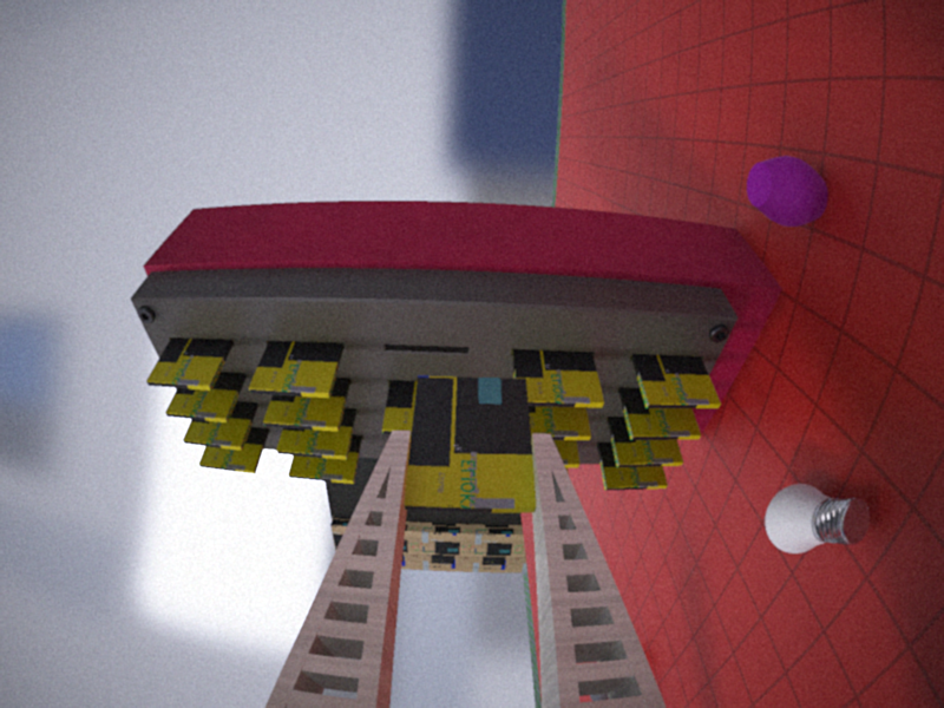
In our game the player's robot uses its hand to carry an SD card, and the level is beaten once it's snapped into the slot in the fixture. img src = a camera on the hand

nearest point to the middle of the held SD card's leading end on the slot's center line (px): (418, 427)
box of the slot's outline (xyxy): [385, 345, 469, 354]
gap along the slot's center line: 28 mm
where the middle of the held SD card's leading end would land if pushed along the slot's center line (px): (472, 302)
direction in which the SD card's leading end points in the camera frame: [0.03, -0.71, 0.71]
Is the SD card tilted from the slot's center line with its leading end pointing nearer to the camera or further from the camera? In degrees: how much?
nearer, 0.7°
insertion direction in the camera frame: [0.03, -0.70, 0.71]
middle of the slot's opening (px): (426, 349)
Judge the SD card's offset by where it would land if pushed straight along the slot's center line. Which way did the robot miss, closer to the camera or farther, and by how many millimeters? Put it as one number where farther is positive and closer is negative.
-19 mm
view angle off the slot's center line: 43.9°
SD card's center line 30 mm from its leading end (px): (470, 500)
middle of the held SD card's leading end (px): (471, 379)
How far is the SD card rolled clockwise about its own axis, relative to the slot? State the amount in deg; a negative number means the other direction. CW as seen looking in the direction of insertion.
-0.9
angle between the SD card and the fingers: 5.2°
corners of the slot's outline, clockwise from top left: (385, 345), (469, 348), (468, 354), (385, 351)
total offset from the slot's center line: 22 mm
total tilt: 0.7°
